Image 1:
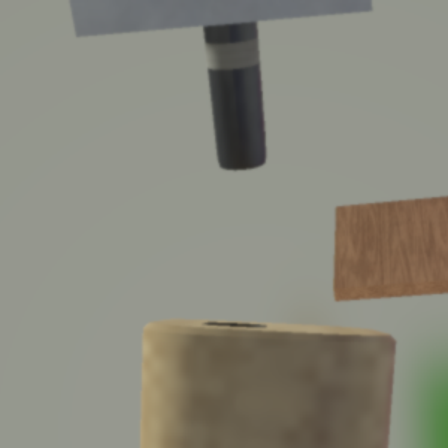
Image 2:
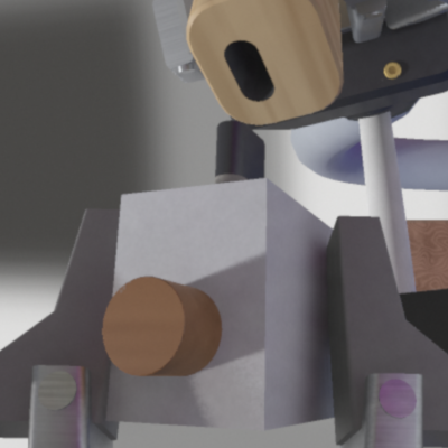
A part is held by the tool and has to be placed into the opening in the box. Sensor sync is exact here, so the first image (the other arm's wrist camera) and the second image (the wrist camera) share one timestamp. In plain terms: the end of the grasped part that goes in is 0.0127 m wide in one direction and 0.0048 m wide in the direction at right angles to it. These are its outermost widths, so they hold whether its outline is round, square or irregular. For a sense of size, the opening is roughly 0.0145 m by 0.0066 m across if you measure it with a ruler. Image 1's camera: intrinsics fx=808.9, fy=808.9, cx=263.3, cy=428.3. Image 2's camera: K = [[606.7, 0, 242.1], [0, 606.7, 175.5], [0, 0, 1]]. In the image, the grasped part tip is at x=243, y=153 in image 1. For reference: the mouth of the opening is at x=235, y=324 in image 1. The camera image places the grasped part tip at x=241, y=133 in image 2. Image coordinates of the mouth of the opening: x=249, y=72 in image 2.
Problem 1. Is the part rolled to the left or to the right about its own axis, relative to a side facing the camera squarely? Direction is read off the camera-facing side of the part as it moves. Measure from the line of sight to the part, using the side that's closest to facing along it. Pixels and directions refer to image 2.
Left
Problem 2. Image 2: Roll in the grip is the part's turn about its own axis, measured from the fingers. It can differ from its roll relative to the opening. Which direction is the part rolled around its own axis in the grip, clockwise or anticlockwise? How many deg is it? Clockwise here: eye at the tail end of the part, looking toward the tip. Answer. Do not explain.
Anticlockwise, 25°
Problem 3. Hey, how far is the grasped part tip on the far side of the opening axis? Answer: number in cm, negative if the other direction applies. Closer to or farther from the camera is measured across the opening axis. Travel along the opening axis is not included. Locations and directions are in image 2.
0.0
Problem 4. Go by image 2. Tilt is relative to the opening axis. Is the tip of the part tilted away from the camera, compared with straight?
No
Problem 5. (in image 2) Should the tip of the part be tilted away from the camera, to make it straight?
Yes
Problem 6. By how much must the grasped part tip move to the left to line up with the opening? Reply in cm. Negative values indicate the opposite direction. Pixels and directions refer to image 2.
0.0
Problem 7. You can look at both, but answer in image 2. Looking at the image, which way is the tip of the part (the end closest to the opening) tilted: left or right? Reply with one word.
left
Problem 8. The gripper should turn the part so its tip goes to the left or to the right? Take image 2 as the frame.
So the tip goes to the right.
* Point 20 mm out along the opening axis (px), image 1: x=244, y=125
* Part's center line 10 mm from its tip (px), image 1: x=233, y=46
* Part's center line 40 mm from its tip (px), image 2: x=235, y=388
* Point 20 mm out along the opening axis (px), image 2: x=241, y=145
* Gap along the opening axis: 1.7 cm
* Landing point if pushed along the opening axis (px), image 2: x=249, y=71
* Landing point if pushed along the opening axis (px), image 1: x=235, y=324
